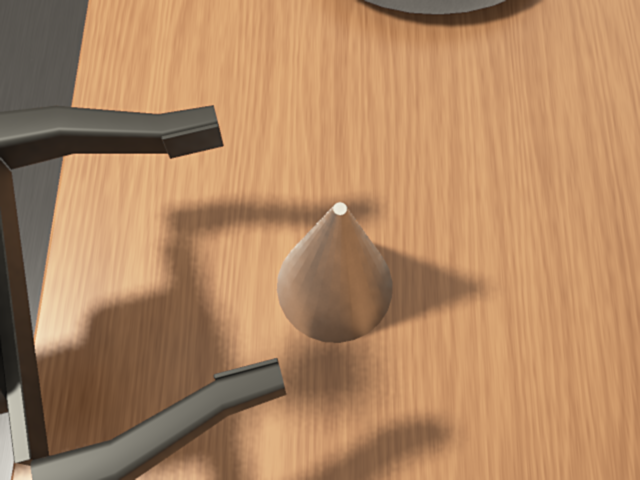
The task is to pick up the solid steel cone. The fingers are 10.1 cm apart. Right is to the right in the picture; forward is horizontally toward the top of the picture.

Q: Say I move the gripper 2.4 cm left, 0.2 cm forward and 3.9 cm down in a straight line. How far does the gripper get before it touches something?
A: All the way
